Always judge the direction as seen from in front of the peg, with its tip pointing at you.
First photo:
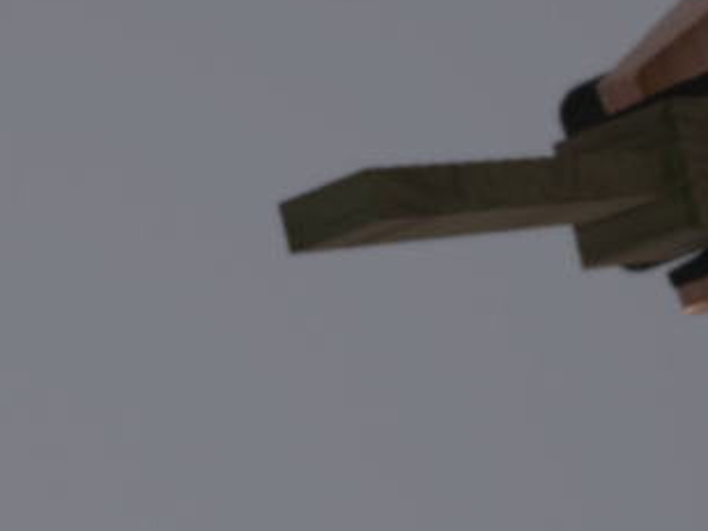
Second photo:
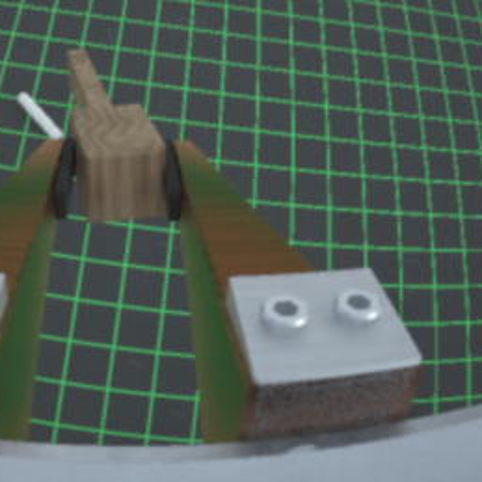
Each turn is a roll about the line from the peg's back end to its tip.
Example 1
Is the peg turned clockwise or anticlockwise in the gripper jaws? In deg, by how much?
Clockwise, 3 degrees
